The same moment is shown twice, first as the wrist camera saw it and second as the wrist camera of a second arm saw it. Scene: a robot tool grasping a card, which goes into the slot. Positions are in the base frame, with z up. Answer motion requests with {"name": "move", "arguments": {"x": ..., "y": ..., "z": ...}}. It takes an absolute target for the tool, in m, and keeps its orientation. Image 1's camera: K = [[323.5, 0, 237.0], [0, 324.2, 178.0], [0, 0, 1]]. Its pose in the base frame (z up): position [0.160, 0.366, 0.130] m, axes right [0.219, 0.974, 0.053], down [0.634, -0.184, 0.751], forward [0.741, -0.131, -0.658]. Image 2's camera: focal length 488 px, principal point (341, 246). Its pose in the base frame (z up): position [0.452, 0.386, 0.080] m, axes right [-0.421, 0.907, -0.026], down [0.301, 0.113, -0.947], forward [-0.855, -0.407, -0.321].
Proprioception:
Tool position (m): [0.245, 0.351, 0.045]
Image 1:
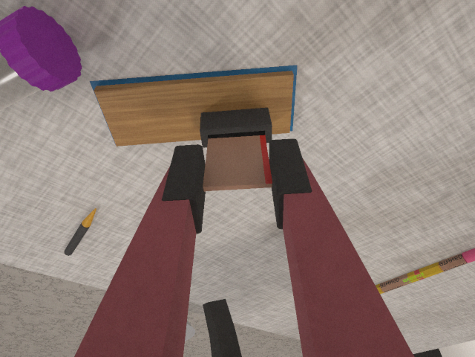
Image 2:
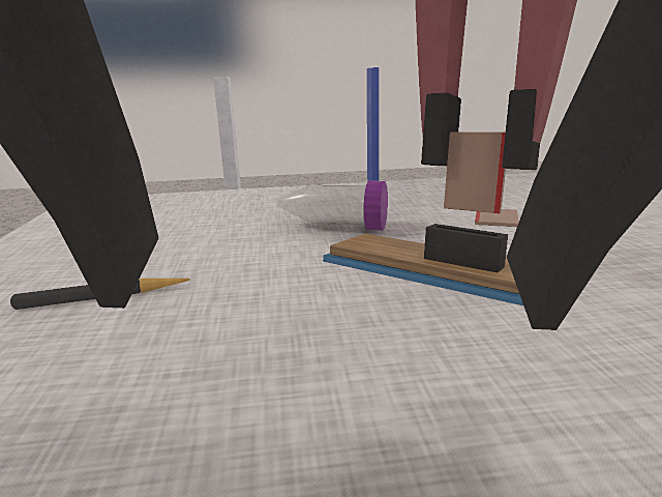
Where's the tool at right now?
[0.245, 0.351, 0.045]
